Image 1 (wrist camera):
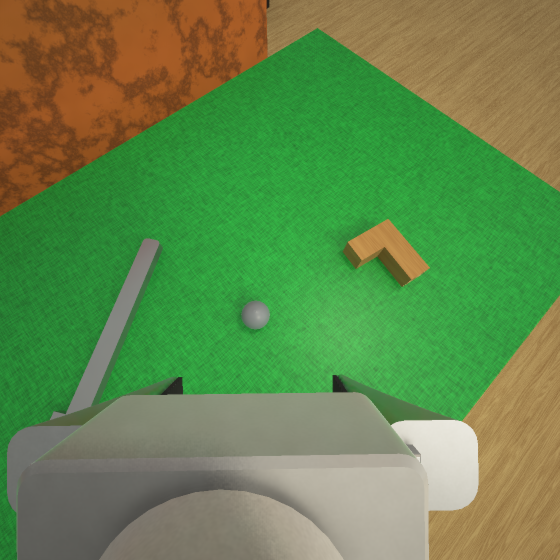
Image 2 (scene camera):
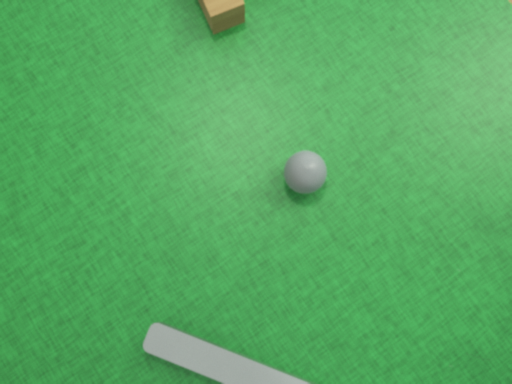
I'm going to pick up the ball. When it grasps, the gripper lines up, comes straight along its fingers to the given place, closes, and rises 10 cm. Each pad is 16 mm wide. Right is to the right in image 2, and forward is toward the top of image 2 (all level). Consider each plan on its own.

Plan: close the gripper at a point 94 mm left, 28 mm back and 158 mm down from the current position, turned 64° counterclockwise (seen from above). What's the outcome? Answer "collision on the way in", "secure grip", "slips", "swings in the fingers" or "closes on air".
closes on air

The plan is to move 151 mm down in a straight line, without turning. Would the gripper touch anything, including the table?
No.

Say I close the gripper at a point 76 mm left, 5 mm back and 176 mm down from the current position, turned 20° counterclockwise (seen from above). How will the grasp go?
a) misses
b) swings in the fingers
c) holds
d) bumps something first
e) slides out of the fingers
c

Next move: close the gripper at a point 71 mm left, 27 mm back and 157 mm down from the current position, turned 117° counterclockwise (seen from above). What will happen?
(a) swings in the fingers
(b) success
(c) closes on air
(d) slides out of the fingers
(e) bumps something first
c

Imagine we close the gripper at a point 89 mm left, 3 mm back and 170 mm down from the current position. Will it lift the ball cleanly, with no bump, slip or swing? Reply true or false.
true

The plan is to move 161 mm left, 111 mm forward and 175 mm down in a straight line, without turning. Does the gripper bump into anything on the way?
Yes.
